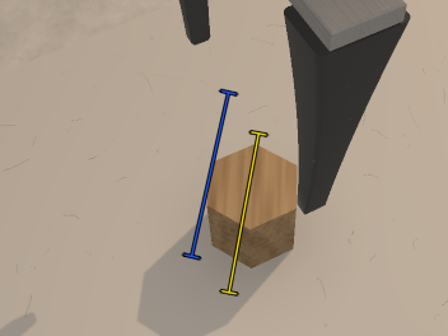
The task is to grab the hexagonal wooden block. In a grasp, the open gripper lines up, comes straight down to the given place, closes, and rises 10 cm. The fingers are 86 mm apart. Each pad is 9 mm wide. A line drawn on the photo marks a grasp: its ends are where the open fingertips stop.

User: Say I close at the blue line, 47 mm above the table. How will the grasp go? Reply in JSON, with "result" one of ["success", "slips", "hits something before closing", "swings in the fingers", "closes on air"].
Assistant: {"result": "closes on air"}
